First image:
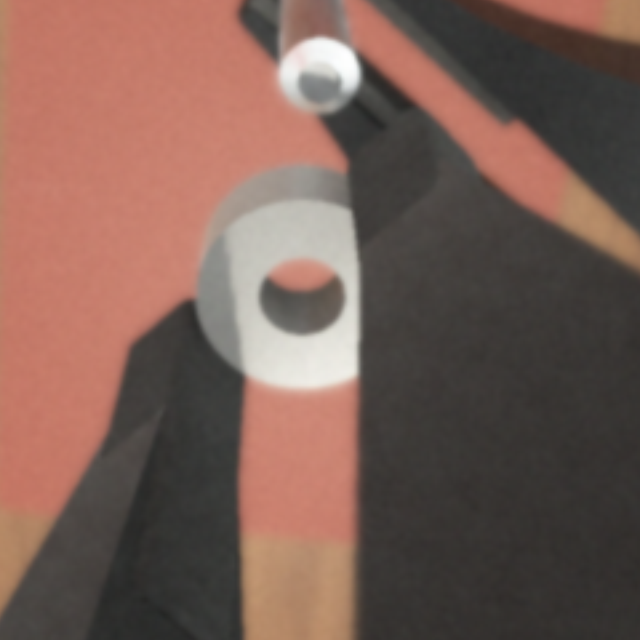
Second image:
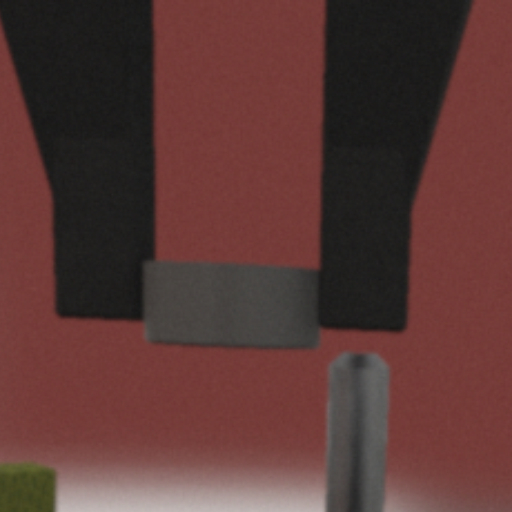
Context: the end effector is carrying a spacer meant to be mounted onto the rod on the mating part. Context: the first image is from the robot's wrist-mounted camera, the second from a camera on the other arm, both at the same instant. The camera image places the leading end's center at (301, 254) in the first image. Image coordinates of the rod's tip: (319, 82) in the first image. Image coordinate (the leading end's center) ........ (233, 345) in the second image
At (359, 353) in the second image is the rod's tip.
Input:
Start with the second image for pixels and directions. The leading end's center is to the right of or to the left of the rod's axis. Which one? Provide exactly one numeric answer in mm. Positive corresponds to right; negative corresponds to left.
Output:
-13
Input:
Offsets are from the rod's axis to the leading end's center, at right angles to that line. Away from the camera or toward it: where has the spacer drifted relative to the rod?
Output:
Toward it
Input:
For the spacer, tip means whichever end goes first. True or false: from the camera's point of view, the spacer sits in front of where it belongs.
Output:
True
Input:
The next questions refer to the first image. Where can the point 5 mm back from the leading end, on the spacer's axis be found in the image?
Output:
(302, 283)
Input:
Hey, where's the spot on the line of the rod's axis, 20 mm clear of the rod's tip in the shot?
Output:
(329, 182)
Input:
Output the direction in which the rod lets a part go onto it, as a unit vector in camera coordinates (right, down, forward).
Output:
[0.01, -0.35, 0.94]
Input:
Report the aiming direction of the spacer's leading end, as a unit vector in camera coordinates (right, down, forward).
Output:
[0.01, -0.35, 0.94]
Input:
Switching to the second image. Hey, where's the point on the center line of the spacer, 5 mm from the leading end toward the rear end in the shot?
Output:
(233, 291)
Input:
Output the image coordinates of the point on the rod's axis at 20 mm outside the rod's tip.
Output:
(365, 150)
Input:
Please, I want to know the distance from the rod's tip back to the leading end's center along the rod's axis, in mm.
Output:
1
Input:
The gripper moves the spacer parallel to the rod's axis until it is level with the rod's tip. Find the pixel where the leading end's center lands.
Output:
(233, 351)
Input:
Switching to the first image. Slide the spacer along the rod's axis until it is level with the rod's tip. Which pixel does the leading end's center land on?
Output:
(301, 251)
